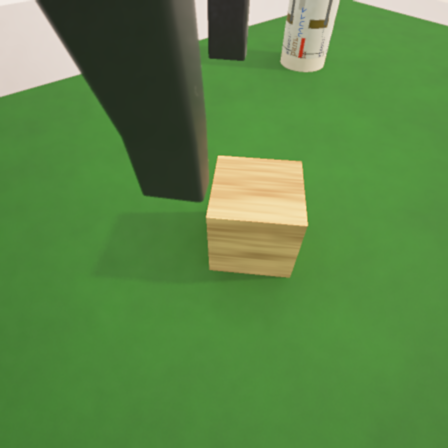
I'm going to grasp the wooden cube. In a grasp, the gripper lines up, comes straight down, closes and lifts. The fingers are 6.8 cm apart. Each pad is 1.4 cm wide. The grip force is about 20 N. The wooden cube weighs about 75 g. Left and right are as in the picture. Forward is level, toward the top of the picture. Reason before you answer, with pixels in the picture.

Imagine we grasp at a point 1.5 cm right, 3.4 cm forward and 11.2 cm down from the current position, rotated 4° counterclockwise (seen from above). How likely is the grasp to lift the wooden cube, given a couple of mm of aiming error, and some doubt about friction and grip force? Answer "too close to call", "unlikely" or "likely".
Open fingertips: (233, 281) and (241, 200)
Their height above the table: 0.2 cm
Way in: clear.
The fingers overlap it by 4.8 cm from their tips.
Width at the pads: 4.9 cm
Once gripped, the pads press on it head-on.
Weight: about 75 g
Center of mass: (254, 217), 0.9 cm horizontally from the middle of where it's gripped
The pads can hold that.
Answer: likely
